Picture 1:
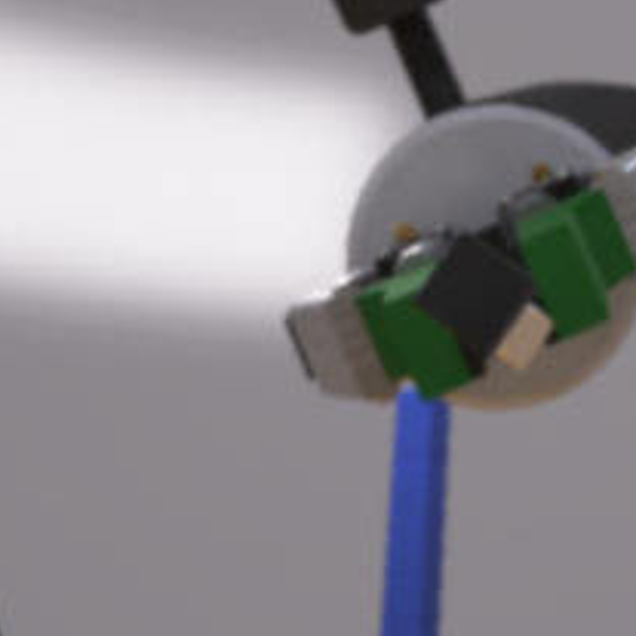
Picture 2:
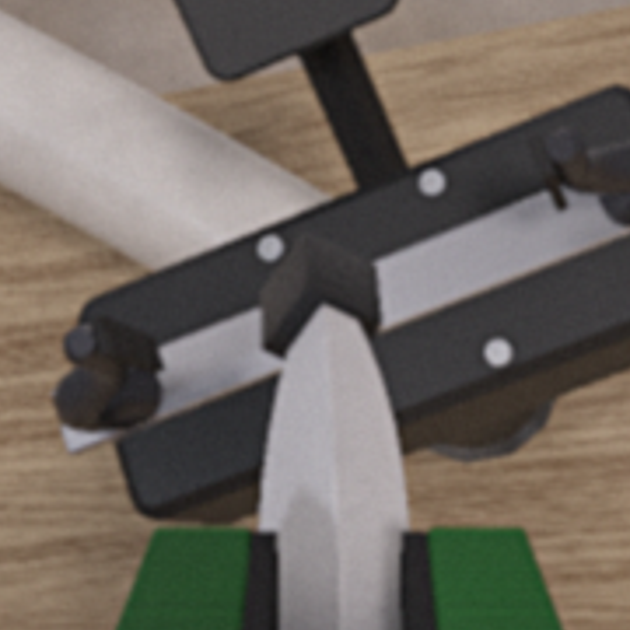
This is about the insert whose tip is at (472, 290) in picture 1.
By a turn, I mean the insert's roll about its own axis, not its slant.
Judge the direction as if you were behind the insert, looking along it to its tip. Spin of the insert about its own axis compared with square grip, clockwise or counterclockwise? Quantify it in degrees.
32° clockwise

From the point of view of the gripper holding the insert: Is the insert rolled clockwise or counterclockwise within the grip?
clockwise

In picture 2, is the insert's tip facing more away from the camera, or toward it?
away

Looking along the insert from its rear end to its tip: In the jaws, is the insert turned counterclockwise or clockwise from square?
clockwise
